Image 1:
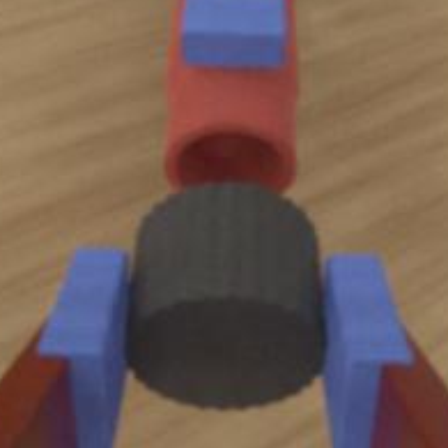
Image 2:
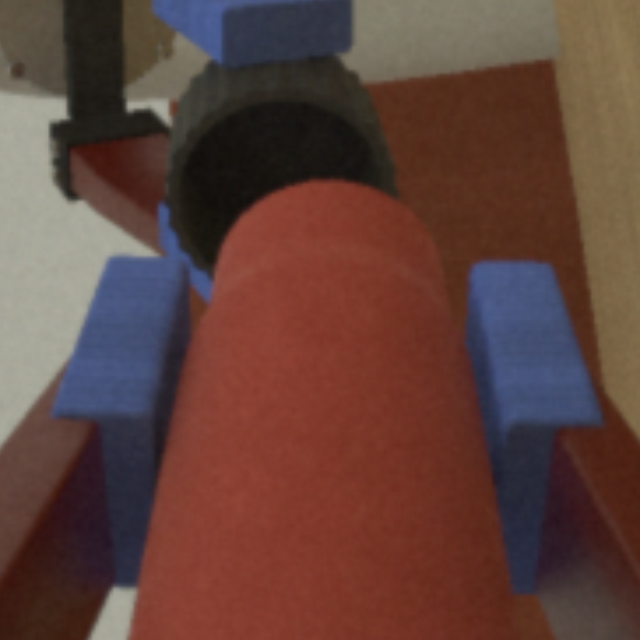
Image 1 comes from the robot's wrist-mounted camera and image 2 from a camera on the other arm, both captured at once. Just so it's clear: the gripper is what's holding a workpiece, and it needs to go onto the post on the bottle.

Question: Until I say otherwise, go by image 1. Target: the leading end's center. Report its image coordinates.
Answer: (227, 248)

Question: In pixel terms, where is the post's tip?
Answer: (229, 170)

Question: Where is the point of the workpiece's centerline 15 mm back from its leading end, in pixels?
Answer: (226, 303)

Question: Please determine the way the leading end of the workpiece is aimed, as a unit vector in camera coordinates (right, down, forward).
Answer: [-0.01, -0.70, 0.71]

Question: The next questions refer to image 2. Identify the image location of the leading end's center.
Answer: (281, 198)

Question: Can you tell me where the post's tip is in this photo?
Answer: (329, 283)

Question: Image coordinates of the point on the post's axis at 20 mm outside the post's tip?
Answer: (330, 225)

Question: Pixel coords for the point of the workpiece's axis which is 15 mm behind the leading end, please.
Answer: (278, 164)

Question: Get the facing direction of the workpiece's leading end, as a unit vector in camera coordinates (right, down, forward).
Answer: [0.10, 0.37, -0.92]

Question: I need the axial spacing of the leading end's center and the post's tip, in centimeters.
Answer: 3.0

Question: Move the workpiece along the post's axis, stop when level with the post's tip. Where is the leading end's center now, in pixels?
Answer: (273, 280)

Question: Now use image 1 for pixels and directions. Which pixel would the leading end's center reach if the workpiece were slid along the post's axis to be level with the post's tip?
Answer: (229, 147)

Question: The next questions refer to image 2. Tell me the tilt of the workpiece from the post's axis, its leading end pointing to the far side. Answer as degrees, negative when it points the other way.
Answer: 0

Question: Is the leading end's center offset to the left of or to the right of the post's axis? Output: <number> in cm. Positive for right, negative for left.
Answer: -0.8

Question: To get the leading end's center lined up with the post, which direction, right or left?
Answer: Right

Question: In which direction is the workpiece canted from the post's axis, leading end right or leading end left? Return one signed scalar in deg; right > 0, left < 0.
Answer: +5

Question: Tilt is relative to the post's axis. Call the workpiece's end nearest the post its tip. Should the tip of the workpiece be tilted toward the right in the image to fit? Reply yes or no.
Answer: no
